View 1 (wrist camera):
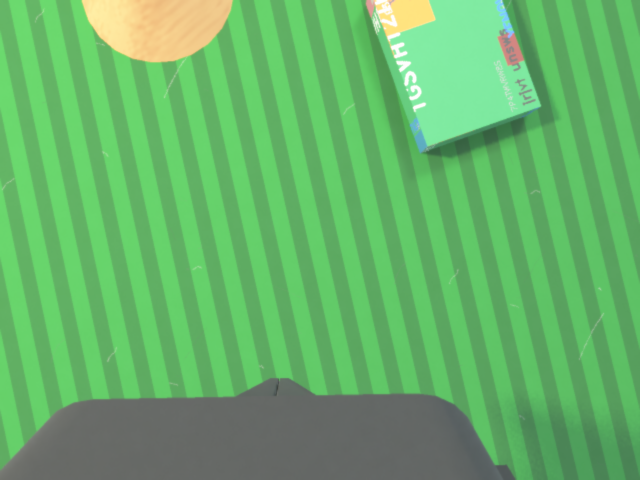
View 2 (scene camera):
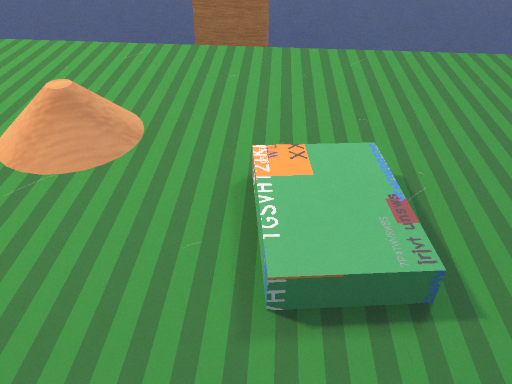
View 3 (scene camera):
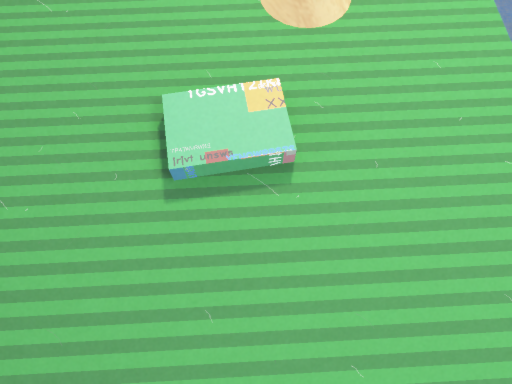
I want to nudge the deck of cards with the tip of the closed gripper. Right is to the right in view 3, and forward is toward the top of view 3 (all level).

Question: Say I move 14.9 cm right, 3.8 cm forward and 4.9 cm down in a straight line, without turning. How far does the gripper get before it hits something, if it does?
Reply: All the way
